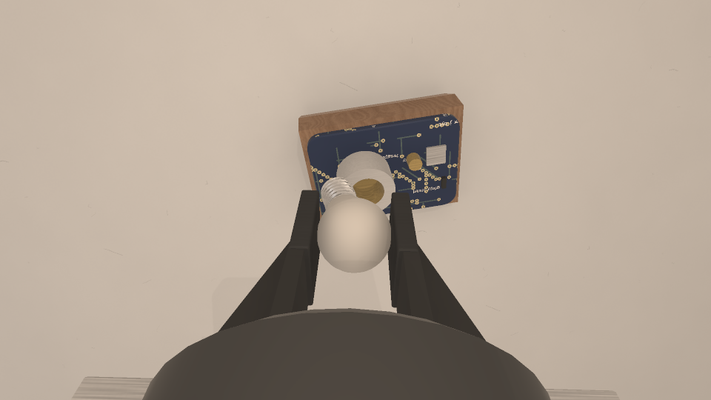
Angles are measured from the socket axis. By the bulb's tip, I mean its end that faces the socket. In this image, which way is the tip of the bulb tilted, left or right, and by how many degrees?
Left, 9 degrees

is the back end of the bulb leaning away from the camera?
no

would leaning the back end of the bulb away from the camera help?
yes

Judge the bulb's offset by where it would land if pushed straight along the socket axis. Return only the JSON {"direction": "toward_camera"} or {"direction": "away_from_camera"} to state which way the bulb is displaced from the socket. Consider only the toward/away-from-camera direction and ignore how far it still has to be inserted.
{"direction": "toward_camera"}

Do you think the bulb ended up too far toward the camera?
Yes

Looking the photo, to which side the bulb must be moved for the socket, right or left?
Right

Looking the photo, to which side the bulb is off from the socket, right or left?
Left

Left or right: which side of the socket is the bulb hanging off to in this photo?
left
